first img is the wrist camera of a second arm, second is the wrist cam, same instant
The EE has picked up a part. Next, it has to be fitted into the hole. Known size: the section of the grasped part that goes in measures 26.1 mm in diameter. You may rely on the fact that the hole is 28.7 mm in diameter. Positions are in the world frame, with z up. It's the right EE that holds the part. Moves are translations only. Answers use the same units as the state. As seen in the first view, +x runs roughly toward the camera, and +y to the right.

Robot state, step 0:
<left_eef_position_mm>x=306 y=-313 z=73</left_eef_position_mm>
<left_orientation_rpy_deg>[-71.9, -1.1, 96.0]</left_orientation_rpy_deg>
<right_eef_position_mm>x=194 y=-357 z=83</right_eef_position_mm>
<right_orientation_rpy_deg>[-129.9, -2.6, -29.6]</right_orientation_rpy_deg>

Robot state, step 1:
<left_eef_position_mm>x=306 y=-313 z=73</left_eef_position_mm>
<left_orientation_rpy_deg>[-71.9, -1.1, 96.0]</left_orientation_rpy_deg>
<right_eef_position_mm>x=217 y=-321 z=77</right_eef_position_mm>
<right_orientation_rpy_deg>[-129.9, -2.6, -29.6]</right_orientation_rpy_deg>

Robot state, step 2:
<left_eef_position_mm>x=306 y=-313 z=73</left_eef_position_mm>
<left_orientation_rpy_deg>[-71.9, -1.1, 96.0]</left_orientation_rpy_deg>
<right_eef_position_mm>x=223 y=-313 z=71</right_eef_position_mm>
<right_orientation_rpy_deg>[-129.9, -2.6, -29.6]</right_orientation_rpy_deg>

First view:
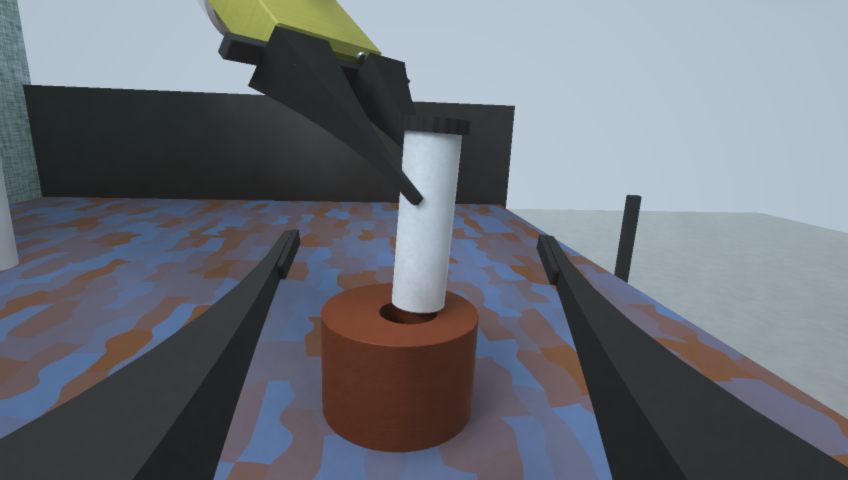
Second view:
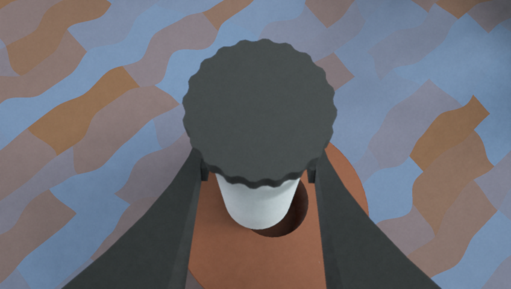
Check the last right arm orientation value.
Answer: [-129.9, -2.6, -29.6]

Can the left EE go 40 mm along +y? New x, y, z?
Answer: x=306 y=-273 z=73

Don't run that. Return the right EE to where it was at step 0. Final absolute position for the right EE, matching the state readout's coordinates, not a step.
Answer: x=194 y=-357 z=83
